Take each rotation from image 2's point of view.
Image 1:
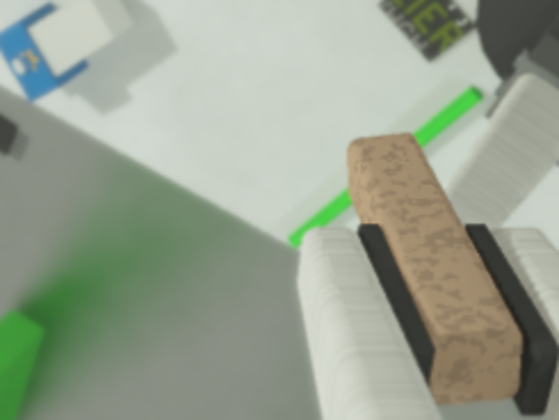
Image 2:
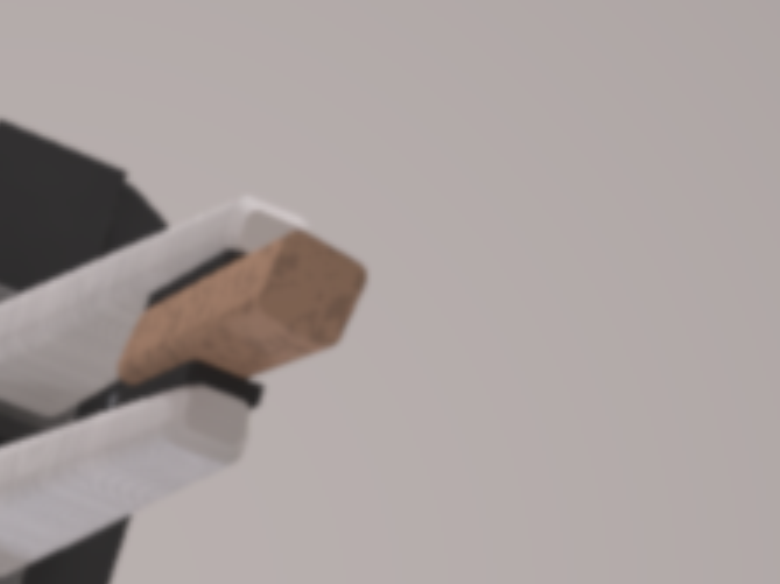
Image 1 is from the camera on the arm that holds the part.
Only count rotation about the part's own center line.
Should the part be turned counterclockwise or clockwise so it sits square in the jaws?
counterclockwise

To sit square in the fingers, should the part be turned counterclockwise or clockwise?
counterclockwise

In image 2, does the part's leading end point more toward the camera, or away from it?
toward
